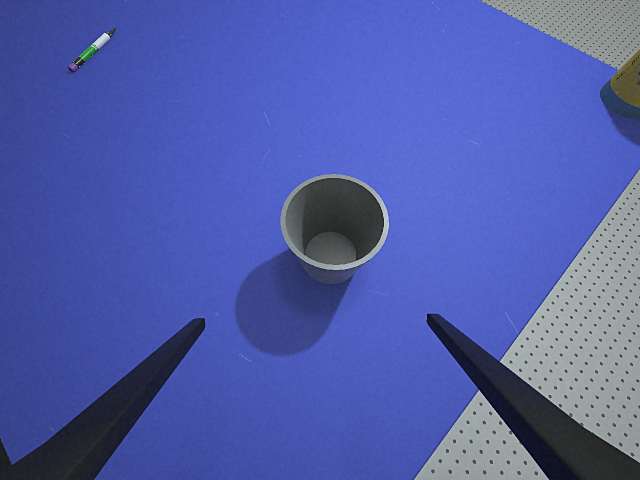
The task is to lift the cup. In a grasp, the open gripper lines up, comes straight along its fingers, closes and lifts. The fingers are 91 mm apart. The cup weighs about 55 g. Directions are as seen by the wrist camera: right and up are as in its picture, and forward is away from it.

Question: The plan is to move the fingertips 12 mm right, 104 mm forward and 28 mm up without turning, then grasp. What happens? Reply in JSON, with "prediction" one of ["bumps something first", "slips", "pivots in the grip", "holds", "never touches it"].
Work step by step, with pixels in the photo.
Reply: Open fingertips: (273, 248) and (394, 246)
Their height above the table: 56 mm
Way in: clear.
The fingers overlap it by 25 mm from their tips.
Width at the pads: 65 mm
Once gripped, the pads press on it about 20° from head-on.
Weight: about 55 g
Center of mass: (332, 241)
The pads can hold that.
Answer: {"prediction": "holds"}

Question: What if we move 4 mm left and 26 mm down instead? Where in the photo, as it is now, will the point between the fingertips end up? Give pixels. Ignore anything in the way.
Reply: (305, 384)

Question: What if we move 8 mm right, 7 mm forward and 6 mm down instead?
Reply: (334, 331)

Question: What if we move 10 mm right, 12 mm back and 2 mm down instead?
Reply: (342, 333)

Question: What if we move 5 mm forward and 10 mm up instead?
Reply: (316, 292)

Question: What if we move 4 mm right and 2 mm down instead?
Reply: (326, 324)

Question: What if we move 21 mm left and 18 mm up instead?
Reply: (265, 276)

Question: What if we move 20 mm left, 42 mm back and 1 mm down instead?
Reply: (241, 367)

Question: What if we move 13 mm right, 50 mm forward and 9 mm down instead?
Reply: (339, 312)
